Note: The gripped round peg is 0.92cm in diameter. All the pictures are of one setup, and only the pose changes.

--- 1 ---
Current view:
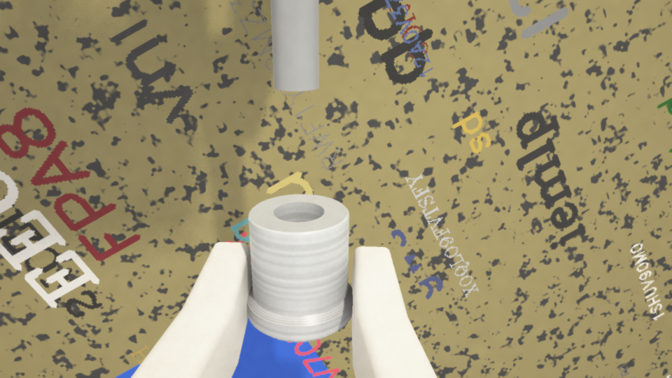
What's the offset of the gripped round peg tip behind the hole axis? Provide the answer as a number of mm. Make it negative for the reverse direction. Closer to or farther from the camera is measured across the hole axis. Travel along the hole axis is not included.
0
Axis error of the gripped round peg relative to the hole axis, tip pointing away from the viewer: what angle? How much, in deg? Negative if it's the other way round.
0
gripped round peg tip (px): (296,87)
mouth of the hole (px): (299,211)
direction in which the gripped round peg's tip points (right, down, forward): [-0.01, 0.94, 0.35]

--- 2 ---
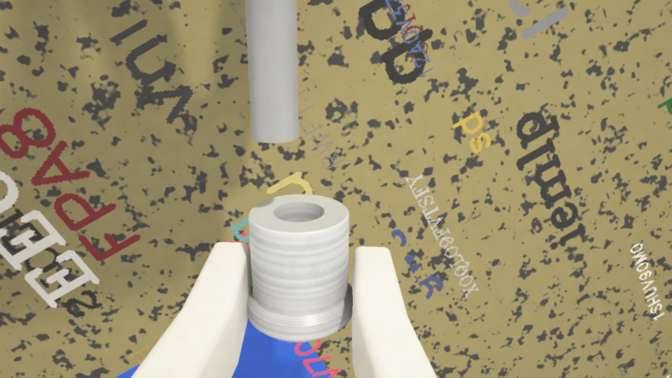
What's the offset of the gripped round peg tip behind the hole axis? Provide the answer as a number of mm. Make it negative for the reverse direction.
-5
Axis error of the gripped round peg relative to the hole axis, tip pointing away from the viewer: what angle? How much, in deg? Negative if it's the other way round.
0
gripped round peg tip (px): (275,136)
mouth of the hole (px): (299,211)
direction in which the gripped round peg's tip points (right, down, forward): [-0.01, 0.94, 0.35]

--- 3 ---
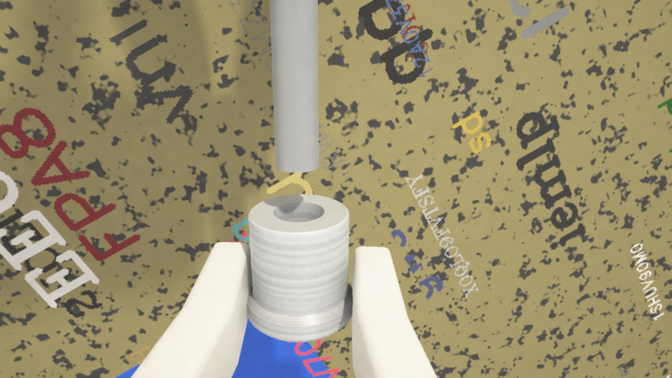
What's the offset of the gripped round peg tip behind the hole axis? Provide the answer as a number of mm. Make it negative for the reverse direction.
0
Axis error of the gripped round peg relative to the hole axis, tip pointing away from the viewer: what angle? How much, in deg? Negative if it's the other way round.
0
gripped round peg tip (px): (297,165)
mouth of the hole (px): (299,211)
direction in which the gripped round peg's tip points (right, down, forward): [-0.01, 0.94, 0.35]

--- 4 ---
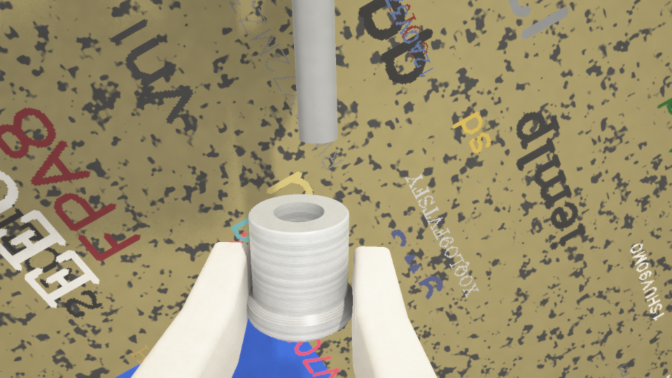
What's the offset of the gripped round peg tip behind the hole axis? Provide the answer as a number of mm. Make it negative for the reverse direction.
12
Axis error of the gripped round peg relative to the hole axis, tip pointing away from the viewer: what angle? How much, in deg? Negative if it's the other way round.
0
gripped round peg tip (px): (318,138)
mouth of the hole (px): (299,211)
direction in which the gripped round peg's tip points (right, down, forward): [0.02, 0.94, 0.35]
